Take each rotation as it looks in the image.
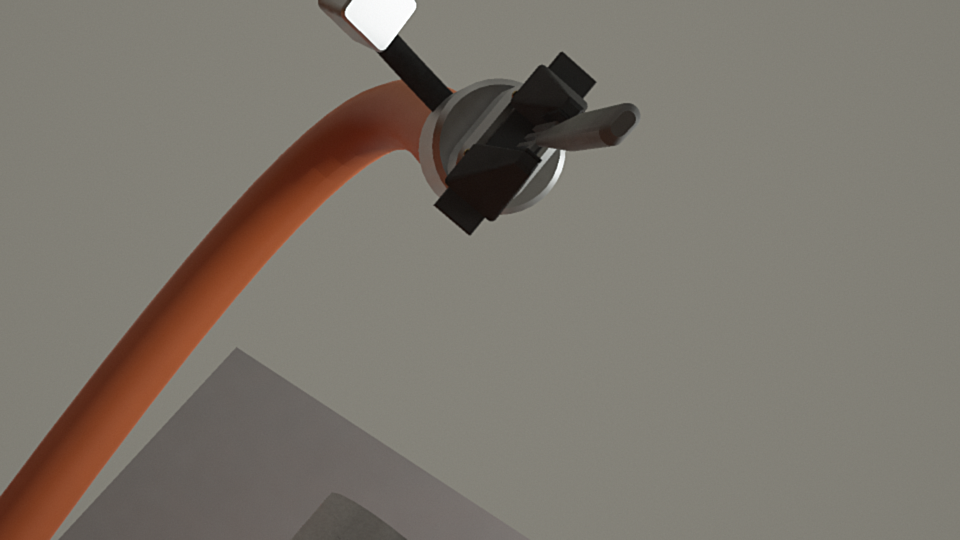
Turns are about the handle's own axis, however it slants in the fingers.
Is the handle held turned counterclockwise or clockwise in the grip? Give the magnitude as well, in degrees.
Clockwise, 4°
